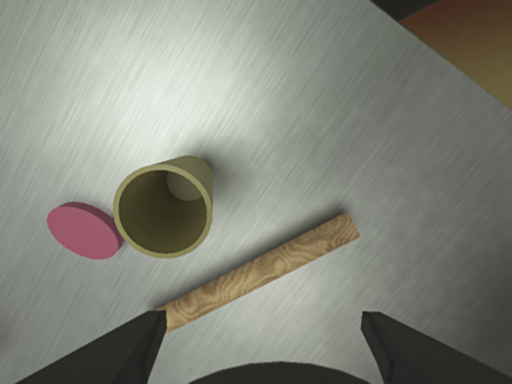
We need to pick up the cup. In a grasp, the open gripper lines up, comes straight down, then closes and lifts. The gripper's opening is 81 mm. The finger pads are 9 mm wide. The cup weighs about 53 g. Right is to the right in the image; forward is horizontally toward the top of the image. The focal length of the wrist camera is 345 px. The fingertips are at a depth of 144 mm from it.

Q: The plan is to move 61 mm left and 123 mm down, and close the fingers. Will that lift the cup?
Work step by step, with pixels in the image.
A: Open fingertips: (124, 219) and (231, 220)
Their height above the table: 58 mm
Way in: clear.
The fingers overlap it by 37 mm from their tips.
Width at the pads: 57 mm
Once gripped, the pads press on it about 10° from head-on.
Weight: about 53 g
Center of mass: (178, 193), 18 mm horizontally from the middle of where it's gripped
The pads can hold that.
Answer: Yes.
